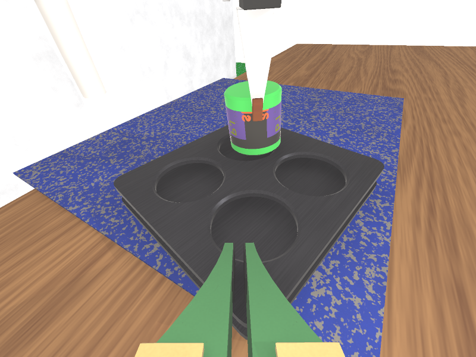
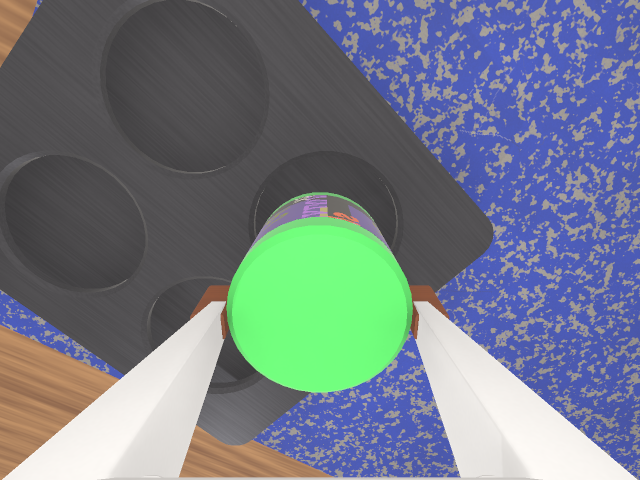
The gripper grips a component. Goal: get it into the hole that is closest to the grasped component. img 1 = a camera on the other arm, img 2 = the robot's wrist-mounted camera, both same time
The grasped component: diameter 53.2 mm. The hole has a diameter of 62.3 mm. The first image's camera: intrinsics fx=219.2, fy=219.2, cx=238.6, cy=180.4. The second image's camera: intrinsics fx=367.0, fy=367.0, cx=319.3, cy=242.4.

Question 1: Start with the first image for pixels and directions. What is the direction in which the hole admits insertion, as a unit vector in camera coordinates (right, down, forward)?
[0.05, 0.78, 0.63]

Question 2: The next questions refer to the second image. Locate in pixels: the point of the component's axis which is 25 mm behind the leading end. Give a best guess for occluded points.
[320, 274]

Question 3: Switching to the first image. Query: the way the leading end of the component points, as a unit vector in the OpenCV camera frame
[0.10, 0.77, 0.63]

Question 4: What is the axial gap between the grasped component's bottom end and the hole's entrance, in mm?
2.1

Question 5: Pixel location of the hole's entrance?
[246, 143]

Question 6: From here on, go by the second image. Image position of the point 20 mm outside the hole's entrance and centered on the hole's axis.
[326, 246]

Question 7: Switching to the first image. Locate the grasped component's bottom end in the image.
[255, 142]

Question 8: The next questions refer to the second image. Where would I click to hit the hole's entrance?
[325, 230]

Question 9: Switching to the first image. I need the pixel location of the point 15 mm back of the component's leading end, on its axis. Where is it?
[254, 130]

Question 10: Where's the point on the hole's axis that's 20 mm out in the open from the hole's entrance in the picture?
[246, 127]

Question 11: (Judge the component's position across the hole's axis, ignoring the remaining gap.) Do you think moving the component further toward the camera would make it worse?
Yes

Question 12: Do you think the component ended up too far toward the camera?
Yes

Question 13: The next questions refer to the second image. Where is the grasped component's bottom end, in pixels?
[320, 252]

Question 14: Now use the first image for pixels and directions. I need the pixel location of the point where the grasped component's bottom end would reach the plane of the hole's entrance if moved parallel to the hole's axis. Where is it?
[255, 144]

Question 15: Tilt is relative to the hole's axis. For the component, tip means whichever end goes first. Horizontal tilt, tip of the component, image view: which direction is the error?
Right

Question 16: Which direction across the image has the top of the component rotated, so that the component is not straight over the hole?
Left

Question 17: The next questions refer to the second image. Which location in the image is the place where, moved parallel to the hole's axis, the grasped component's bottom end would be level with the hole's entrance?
[320, 251]

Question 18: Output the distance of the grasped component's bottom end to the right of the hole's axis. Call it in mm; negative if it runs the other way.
-2.6

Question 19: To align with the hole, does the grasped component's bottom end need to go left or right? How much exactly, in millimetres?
2.6 mm right

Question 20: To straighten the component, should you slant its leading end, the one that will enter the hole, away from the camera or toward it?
toward

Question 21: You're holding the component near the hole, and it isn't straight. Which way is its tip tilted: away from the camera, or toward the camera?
away
